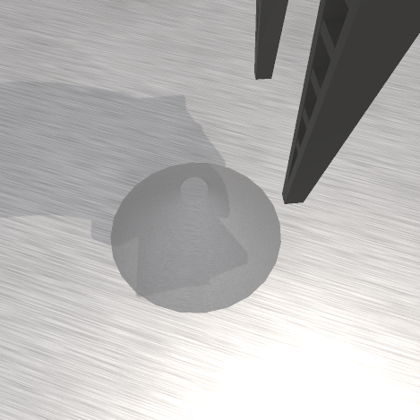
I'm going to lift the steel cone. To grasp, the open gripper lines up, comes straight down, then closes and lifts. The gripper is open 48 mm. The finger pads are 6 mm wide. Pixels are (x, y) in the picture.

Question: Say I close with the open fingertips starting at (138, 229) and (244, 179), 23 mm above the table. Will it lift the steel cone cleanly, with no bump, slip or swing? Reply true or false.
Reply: false
